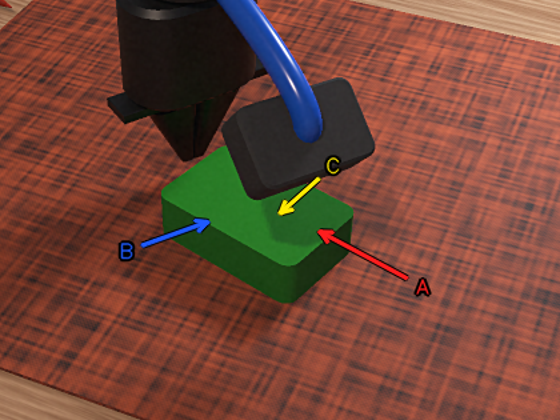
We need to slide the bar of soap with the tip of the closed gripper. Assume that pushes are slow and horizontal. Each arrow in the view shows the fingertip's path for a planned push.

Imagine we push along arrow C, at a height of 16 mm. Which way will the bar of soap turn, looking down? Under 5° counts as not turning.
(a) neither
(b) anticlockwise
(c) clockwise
c
